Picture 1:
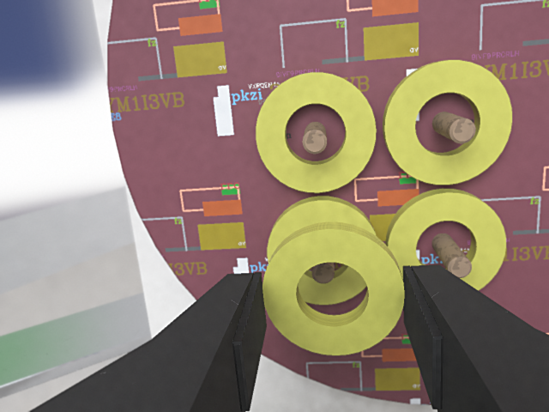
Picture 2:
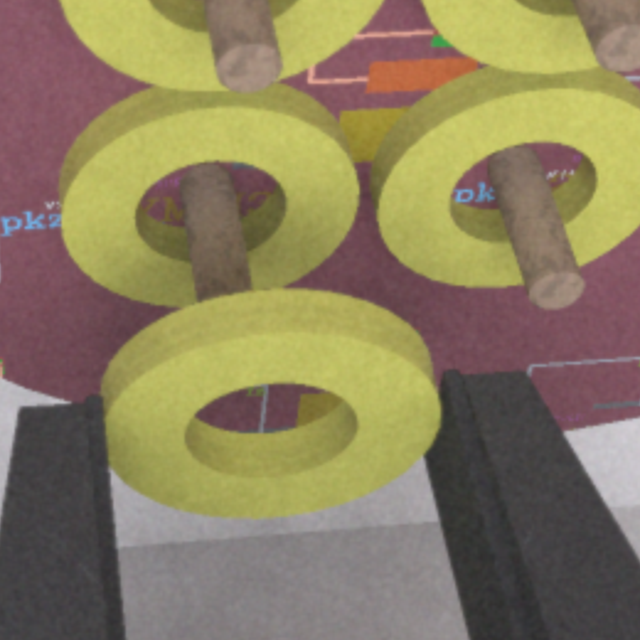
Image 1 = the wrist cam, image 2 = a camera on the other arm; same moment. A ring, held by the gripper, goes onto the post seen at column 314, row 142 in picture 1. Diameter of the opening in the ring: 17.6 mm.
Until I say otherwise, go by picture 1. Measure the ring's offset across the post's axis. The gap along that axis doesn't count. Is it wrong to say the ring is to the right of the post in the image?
No

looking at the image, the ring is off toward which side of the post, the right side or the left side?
the right side

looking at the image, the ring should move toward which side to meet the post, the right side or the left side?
the left side

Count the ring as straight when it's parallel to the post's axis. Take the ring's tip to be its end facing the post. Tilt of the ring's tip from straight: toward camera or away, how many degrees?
Toward, 2°

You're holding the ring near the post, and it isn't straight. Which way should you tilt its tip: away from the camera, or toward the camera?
away

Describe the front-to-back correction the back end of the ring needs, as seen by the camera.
Leaning toward the camera

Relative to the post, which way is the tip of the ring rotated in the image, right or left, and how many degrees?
Right, 3 degrees

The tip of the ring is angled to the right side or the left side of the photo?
It is angled to the right side.

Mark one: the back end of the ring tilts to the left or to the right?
left

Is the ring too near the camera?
No

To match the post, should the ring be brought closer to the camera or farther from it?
Closer
